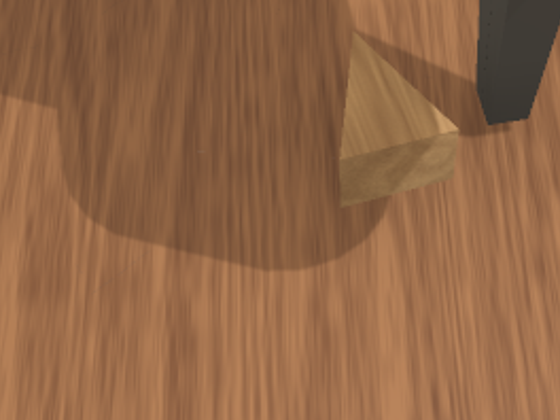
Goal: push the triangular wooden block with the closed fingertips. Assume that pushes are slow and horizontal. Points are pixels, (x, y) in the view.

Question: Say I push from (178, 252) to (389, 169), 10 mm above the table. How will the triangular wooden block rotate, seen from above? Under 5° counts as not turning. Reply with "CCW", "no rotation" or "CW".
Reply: CCW
